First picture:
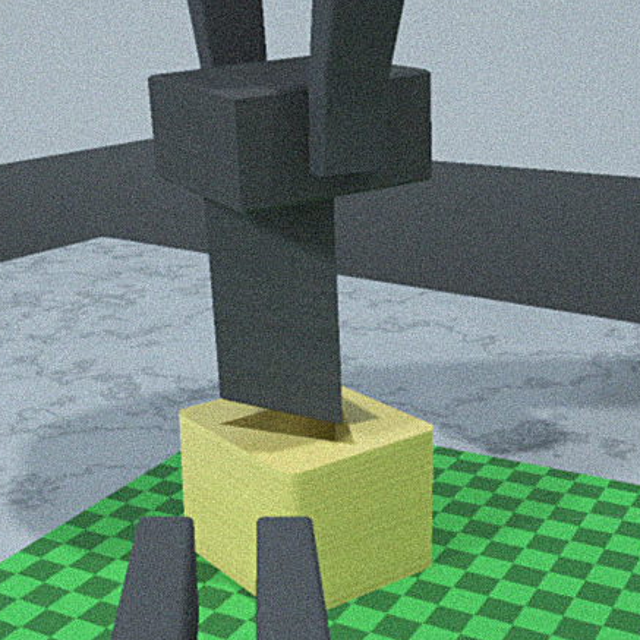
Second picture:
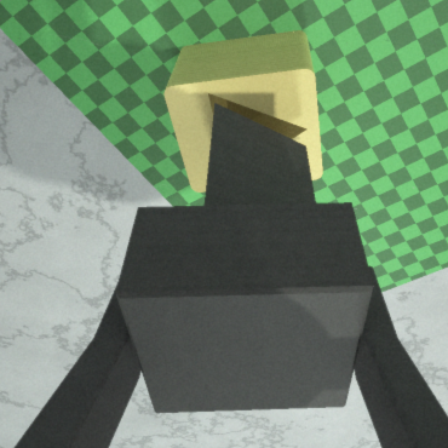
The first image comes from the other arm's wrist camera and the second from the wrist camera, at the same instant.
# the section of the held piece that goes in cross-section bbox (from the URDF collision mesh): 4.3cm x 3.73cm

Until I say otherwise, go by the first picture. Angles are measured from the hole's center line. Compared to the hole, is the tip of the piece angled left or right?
Right.
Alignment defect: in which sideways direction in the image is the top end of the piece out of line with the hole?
Left
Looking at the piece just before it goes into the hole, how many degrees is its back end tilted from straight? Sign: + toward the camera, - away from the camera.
+3°
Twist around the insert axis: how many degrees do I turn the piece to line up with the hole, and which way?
8°, counterclockwise
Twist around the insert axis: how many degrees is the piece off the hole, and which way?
8°, clockwise
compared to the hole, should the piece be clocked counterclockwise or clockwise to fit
counterclockwise
